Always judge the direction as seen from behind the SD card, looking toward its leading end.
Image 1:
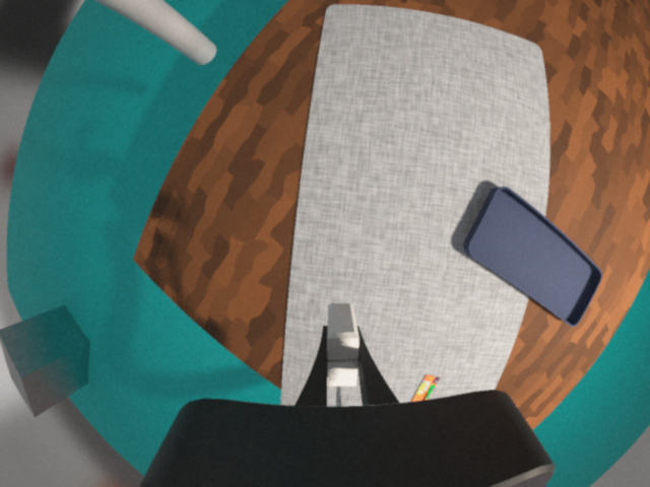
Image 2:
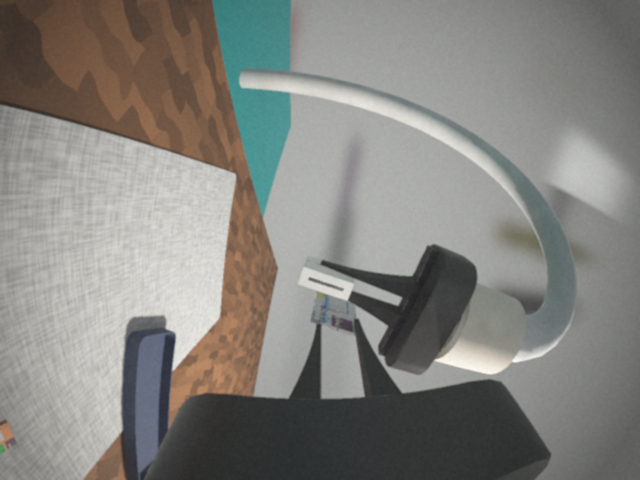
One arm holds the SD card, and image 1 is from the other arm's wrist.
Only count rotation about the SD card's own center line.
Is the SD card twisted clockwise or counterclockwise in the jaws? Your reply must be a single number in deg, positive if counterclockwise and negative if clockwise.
-22
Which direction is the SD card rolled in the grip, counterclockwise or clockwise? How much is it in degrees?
Clockwise, 22°
